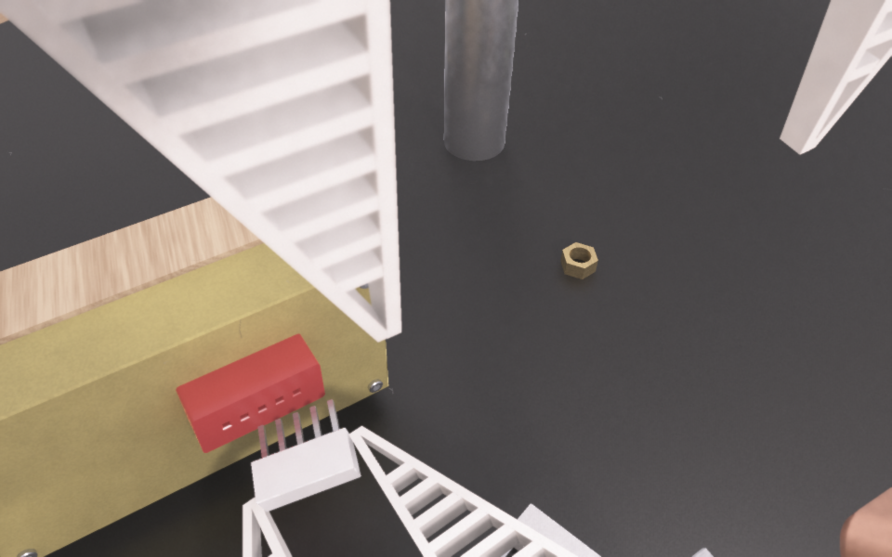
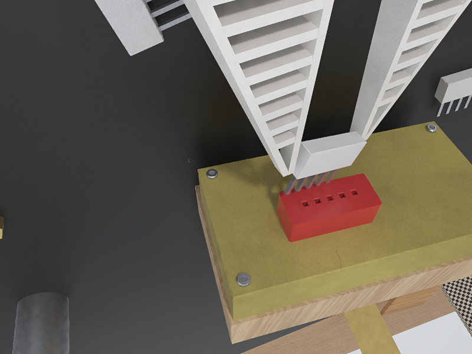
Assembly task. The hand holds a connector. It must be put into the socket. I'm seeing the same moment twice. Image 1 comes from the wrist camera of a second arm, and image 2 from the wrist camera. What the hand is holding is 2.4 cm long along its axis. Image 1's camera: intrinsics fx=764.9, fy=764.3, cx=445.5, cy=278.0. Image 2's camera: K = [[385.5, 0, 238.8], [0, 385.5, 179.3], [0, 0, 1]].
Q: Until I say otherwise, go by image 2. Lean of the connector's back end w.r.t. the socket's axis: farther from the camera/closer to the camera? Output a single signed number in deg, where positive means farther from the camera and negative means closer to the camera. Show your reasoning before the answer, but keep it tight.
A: Leading end at (307, 187)
20 mm back along its center line: (330, 149)
If it were straight, that would be at (315, 150)
The difference has a component of 6.4 px farther from the camera
At about 2.1 px/mm, that's 6.4 / 2.1 = 3.0 mm
Its back end leans asin(3.0 / 20) = 9° that way, so its leading end points closer to the camera
Answer: 9

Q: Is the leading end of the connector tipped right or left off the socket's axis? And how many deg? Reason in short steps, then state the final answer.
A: Leading end at (307, 187)
20 mm back along its center line: (330, 149)
If it were straight, that would be at (315, 150)
The difference has a component of 14.0 px right
At about 2.98 px/mm, that's 14.0 / 2.98 = 4.7 mm
Its back end leans asin(4.7 / 20) = 14° that way, so its leading end points left
Answer: left, 14°

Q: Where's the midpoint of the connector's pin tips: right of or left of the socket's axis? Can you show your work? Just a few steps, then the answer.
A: Leading end at (307, 187), socket at (330, 197)
Gap along the axis ≈ 3.2 mm
Pushed straight in, it lands at (306, 192)
Its miss has a component of 24.6 px left
Scale that way ≈ 2.66 px/mm
Offset = 24.6 / 2.66 = 9.2 mm
Answer: left

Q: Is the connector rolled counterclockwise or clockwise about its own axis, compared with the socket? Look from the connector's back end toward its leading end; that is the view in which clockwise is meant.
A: counterclockwise
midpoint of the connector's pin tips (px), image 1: (295, 414)
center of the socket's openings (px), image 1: (262, 408)
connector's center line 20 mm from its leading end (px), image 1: (307, 477)
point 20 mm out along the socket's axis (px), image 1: (293, 464)
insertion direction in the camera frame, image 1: [-0.53, -0.63, 0.57]
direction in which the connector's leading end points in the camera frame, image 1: [-0.27, -0.70, 0.66]
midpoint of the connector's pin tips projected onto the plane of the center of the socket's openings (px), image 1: (291, 406)
